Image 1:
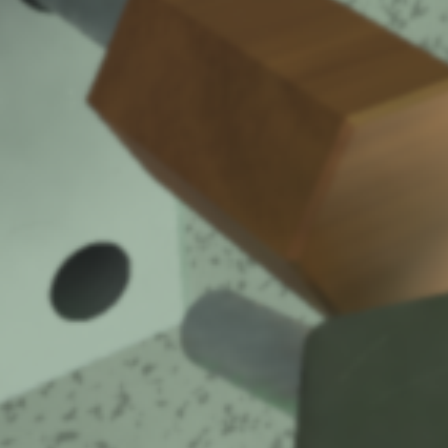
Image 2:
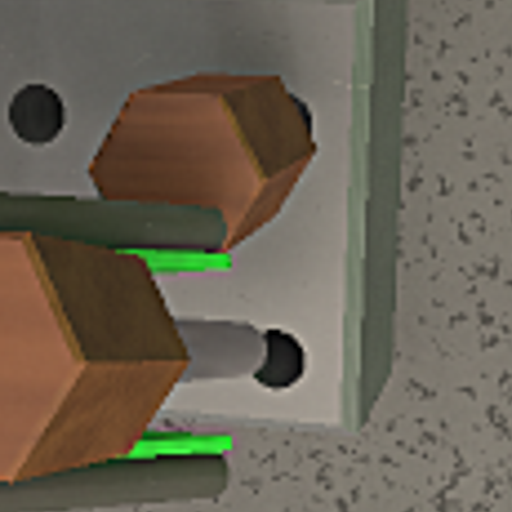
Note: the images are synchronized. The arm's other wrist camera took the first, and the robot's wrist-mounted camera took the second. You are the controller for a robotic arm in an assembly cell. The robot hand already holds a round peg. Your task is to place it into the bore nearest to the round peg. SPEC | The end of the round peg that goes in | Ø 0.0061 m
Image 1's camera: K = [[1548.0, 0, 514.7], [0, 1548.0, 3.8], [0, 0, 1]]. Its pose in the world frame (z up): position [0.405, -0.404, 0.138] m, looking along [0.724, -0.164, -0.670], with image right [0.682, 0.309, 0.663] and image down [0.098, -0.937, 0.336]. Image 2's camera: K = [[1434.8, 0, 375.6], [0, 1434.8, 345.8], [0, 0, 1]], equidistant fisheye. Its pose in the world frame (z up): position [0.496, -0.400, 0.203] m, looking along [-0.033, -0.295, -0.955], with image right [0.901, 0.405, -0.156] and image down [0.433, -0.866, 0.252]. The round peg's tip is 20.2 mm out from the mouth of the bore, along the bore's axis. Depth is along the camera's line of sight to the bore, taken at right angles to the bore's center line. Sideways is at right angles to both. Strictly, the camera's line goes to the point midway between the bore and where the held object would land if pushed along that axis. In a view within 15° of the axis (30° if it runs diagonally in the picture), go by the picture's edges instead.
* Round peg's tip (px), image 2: (239, 349)
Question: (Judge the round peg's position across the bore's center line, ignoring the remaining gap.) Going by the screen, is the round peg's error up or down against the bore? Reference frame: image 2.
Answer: The error is up on the screen.
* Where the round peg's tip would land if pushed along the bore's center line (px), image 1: (88, 214)
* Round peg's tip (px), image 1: (215, 328)
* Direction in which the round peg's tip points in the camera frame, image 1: [-0.65, -0.09, 0.75]
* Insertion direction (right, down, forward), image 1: [-0.66, -0.34, 0.67]
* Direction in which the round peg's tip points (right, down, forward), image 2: [0.14, 0.00, 0.99]
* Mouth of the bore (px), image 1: (91, 281)
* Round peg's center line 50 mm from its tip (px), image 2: (90, 350)
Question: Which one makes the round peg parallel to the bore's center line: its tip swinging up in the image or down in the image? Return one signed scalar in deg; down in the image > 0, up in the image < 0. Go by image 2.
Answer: -15
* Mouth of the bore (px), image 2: (275, 359)
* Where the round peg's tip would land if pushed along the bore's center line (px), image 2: (279, 308)
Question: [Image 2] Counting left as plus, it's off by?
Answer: -0.7 mm
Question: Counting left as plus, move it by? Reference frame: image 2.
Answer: 0.7 mm
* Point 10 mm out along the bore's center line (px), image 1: (149, 337)
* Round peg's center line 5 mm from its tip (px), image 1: (250, 345)
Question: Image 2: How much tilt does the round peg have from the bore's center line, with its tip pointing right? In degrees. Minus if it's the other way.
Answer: -1
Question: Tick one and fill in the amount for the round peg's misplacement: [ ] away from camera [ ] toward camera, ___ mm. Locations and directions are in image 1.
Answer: Toward camera, 5.4 mm
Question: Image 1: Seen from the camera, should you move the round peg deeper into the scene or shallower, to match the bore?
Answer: Deeper
